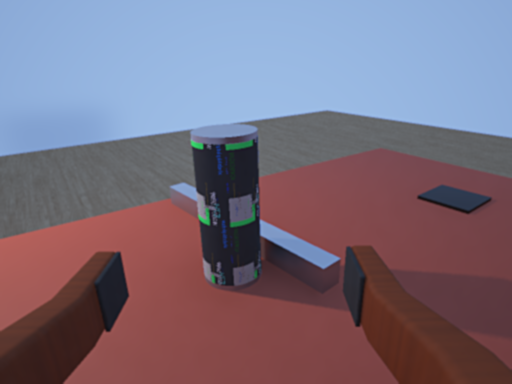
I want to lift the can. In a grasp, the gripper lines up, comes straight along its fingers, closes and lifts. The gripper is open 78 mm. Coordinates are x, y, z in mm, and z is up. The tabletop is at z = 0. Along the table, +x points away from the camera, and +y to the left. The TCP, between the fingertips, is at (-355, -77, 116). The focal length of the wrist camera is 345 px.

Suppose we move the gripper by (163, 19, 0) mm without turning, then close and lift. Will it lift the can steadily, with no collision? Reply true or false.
true
